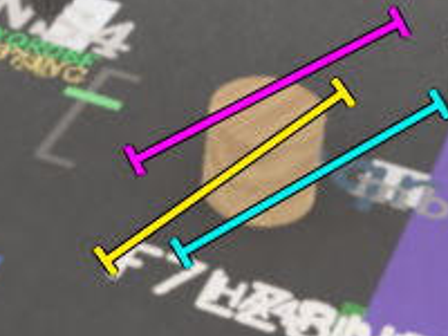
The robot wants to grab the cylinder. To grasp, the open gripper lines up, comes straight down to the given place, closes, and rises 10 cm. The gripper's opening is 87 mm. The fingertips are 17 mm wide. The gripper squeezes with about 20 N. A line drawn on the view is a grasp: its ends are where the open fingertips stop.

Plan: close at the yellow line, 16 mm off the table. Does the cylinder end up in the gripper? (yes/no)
yes
